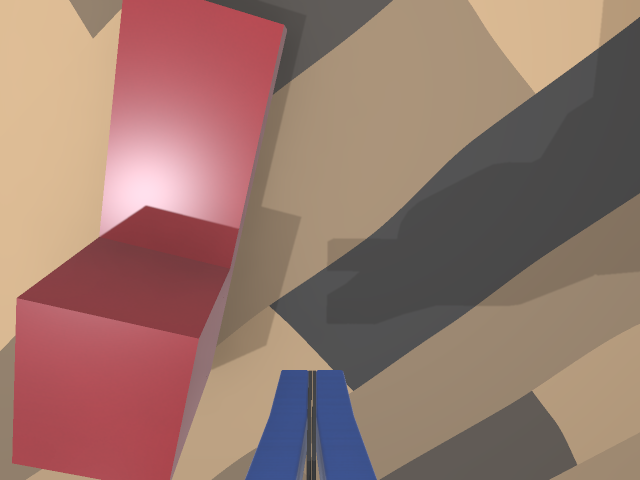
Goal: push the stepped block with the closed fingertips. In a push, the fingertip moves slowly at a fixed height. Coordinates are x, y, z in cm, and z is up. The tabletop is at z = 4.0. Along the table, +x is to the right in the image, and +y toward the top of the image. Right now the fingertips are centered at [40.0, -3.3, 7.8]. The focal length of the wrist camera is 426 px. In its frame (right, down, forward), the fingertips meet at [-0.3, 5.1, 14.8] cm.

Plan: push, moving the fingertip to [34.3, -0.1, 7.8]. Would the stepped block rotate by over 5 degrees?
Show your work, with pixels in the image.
The push goes from [312, 386] to [133, 307].
In the image, it goes mostly left.
The center of mass is at [152, 290]. Projected to the push's height, it's at [137, 311].
The push's line passes through the center of mass.
Pushing left, through the center of mass, slides it with almost no turn.
Answer: No.
